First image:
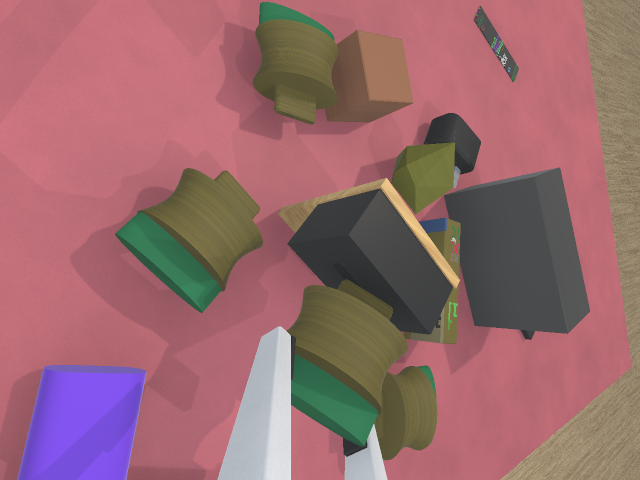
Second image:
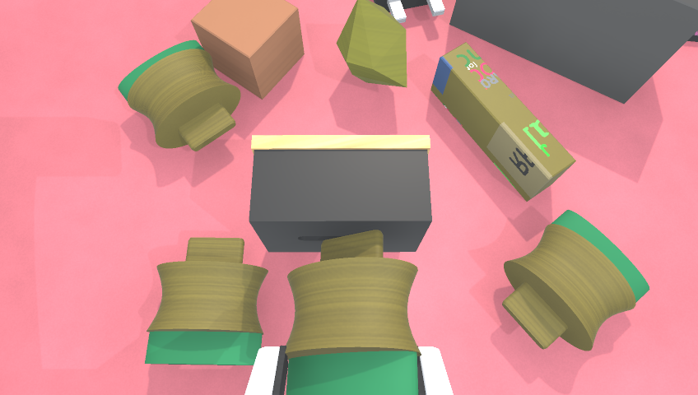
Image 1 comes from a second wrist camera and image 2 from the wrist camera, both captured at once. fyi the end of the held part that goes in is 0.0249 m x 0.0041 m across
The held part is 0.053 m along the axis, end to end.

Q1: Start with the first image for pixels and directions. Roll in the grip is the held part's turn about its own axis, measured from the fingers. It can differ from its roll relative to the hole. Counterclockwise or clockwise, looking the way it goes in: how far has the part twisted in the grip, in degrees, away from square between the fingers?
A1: counterclockwise, 31.8 degrees
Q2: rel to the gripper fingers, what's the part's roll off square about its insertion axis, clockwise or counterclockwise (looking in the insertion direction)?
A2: counterclockwise
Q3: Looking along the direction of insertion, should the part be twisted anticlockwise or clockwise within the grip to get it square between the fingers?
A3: clockwise
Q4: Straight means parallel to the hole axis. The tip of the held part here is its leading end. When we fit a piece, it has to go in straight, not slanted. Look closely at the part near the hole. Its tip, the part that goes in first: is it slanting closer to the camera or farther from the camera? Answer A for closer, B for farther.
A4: B
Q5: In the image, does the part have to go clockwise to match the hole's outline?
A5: Yes.
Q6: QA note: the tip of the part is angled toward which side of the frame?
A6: Left
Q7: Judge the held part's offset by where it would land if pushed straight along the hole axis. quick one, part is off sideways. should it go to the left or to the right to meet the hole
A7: to the left
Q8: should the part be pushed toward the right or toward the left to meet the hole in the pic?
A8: toward the left
